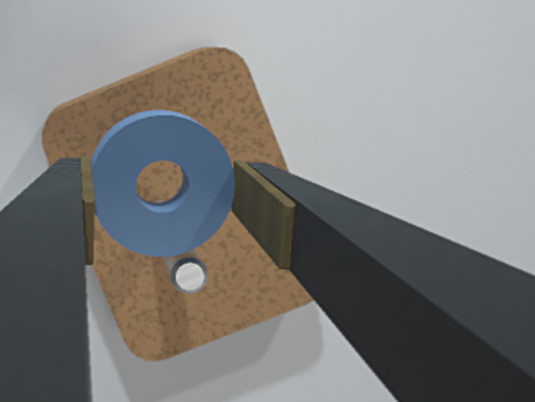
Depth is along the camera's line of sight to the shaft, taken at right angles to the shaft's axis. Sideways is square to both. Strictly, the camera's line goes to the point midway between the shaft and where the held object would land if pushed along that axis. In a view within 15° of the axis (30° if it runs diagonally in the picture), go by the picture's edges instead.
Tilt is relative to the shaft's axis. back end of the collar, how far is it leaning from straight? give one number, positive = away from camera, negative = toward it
+2°
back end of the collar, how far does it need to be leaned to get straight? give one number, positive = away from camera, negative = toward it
-2°
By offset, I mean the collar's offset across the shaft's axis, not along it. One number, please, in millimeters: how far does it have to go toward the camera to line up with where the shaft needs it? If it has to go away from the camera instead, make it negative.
-24.1 mm
